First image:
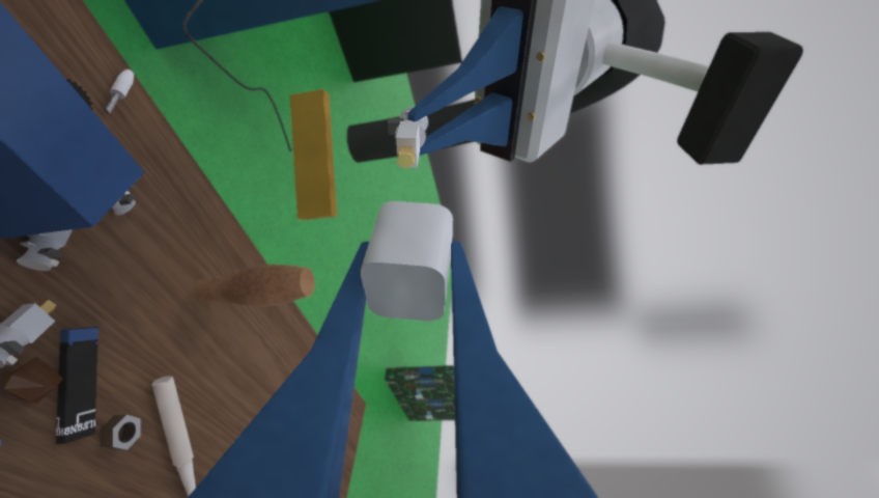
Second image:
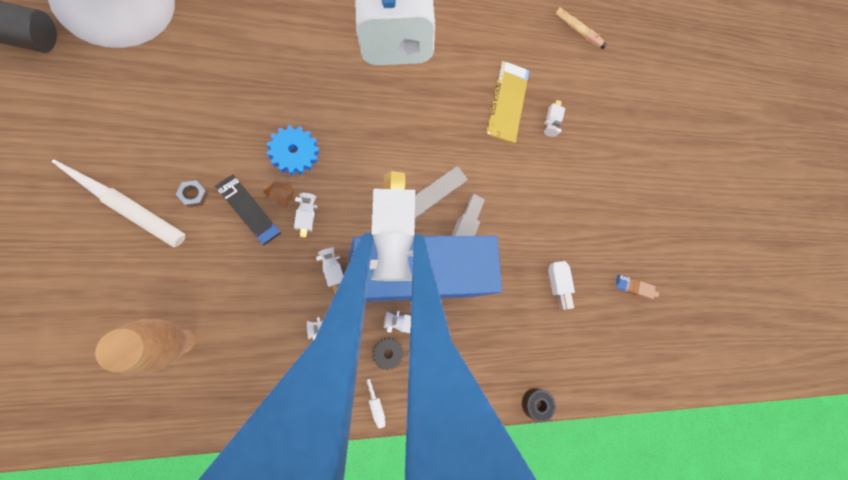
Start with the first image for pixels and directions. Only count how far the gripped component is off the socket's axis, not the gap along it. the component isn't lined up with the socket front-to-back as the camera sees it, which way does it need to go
forward, toward the camera
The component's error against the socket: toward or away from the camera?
Away
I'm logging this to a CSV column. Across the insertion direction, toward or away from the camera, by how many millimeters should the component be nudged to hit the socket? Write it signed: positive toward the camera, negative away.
10
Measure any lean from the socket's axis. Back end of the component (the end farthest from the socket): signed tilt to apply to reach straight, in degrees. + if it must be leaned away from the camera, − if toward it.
-5°
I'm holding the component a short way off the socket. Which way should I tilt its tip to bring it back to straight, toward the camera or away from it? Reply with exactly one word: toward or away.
away
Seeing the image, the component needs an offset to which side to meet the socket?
The right
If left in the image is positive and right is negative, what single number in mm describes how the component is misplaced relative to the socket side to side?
+7 mm
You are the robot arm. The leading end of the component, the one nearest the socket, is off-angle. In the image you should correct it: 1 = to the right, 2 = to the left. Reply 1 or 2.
2
